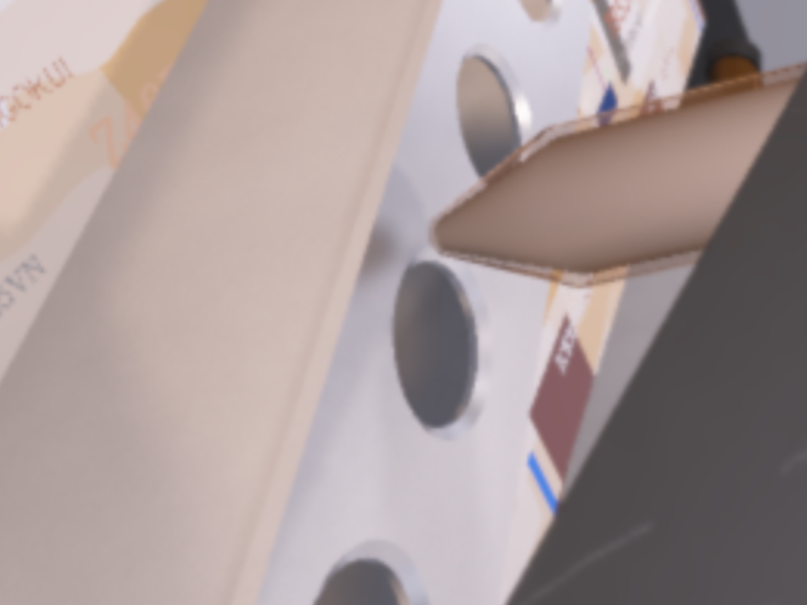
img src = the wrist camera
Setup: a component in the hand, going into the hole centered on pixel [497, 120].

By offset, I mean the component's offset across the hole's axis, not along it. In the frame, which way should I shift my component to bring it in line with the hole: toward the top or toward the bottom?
top
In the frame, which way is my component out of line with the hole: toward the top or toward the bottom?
bottom
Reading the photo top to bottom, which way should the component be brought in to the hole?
Toward the top
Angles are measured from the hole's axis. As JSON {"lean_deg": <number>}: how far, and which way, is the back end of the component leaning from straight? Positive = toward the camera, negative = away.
{"lean_deg": 8}
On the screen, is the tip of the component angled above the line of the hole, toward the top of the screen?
No
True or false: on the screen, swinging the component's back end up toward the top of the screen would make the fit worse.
True
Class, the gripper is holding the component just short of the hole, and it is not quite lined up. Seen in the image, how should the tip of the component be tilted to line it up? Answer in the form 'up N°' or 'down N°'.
up 2°
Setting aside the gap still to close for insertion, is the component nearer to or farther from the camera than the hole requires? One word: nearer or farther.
nearer
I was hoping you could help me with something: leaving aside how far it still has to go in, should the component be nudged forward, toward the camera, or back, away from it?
back
